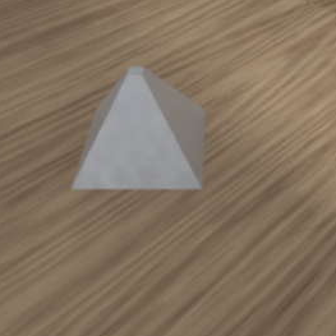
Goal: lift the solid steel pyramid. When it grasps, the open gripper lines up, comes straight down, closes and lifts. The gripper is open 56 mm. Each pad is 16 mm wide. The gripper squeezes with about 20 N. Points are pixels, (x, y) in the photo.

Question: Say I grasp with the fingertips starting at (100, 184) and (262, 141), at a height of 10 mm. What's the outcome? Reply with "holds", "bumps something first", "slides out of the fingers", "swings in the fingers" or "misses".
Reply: slides out of the fingers
